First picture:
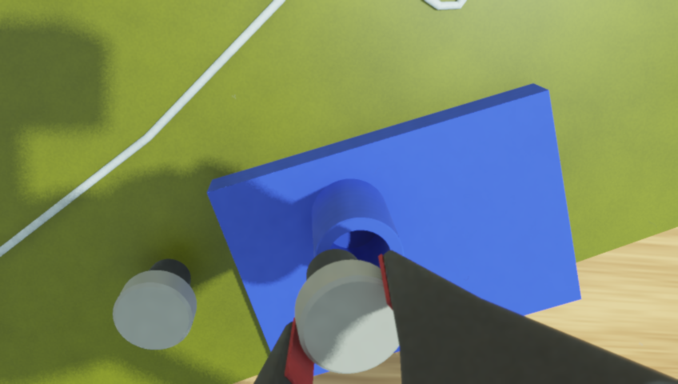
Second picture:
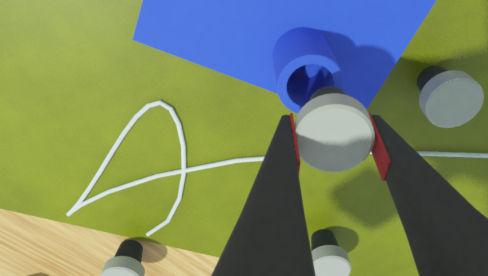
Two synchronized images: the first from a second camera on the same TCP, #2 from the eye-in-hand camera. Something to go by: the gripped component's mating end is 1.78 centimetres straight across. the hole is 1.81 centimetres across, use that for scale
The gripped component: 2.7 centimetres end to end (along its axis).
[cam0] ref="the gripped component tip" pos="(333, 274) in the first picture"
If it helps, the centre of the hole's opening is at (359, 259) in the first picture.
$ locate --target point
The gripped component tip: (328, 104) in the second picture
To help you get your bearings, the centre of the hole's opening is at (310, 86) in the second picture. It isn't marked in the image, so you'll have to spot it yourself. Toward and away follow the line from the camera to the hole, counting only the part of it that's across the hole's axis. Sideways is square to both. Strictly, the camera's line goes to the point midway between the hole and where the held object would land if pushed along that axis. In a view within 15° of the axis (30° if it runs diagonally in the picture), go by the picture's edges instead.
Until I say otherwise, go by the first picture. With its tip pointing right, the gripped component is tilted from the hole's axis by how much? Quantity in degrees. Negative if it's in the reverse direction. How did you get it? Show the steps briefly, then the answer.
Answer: Tip at (333, 274)
20 mm back along its center line: (348, 312)
If it were straight, that would be at (338, 316)
The difference has a component of 10.2 px right
At about 4.3 px/mm, that's 10.2 / 4.3 = 2.4 mm
Its rear end leans asin(2.4 / 20) = 7° that way, so its tip points left
=> -7

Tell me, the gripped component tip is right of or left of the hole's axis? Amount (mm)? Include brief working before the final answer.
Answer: Tip at (333, 274), hole at (359, 259)
Gap along the axis ≈ 6.9 mm
Pushed straight in, it lands at (332, 262)
Its miss has a component of 27.2 px left
Scale that way ≈ 3.61 px/mm
Offset = 27.2 / 3.61 = 7.5 mm
=> left, 7.5 mm

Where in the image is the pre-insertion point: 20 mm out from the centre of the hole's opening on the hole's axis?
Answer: (367, 297)

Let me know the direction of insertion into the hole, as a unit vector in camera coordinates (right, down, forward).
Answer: [-0.07, -0.35, 0.94]

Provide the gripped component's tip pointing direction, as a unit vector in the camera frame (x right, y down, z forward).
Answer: [-0.18, -0.31, 0.93]

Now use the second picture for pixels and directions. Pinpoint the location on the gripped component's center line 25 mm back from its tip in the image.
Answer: (333, 138)

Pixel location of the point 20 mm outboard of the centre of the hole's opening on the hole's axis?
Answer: (318, 111)

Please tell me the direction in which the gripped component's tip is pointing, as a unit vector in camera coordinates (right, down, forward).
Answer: [0.12, -0.50, 0.86]

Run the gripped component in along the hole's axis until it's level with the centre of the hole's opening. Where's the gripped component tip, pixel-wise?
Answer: (325, 96)

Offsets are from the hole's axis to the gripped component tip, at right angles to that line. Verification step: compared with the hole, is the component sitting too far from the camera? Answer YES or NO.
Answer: YES

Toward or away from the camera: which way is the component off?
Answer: Away from the camera
